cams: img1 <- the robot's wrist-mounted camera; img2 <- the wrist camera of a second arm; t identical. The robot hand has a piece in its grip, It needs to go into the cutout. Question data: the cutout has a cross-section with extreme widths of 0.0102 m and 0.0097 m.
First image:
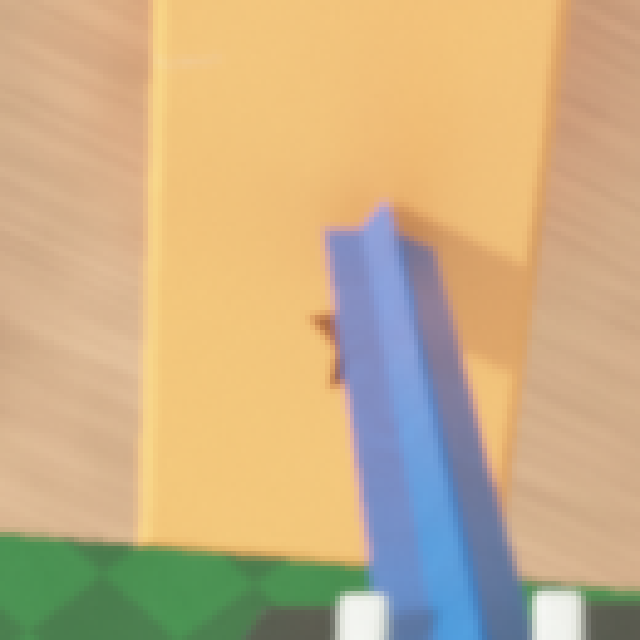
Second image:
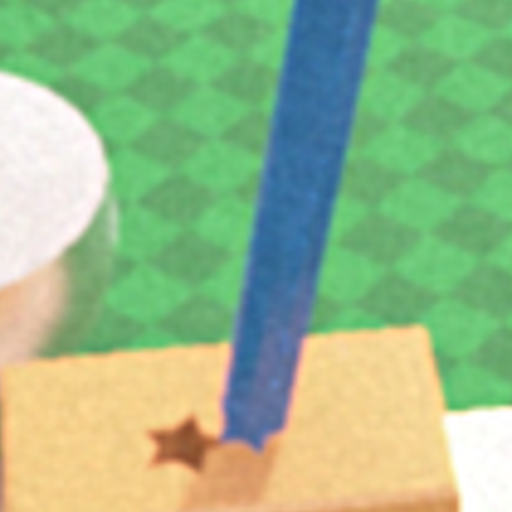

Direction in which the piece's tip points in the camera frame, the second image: [-0.20, 0.67, 0.71]

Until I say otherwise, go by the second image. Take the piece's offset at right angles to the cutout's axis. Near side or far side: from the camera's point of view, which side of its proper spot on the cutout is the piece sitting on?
Far side

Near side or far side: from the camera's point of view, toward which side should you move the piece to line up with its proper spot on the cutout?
Near side
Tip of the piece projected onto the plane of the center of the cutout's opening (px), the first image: [376, 248]
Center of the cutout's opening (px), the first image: [374, 342]
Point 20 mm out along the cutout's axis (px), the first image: [369, 478]
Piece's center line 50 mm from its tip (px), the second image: [316, 86]
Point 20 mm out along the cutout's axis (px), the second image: [172, 313]
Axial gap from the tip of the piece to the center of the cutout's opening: 1.3 mm
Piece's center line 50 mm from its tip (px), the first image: [426, 517]
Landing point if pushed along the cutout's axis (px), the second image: [249, 435]

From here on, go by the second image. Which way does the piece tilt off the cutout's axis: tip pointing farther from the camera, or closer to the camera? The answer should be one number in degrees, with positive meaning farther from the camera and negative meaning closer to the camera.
3

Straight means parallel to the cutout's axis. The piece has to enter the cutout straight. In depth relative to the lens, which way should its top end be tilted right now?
Away from the lens
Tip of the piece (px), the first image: [376, 256]

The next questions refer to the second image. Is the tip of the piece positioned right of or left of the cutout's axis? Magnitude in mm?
Right, 7.5 mm
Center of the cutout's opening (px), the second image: [183, 444]
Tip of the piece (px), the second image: [249, 428]

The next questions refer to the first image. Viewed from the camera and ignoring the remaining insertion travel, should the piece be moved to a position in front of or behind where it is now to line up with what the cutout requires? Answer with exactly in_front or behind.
behind

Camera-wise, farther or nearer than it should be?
Nearer

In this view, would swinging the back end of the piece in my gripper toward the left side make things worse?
No

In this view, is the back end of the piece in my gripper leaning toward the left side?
No
